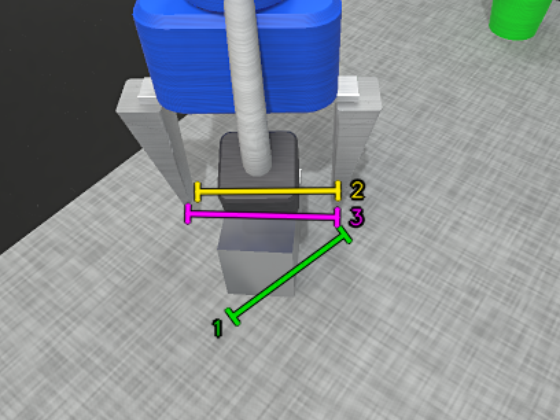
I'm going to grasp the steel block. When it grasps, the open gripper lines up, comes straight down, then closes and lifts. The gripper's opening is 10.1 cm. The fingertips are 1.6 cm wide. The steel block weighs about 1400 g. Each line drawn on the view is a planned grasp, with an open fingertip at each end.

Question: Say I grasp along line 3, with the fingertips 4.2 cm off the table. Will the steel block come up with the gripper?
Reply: Yes
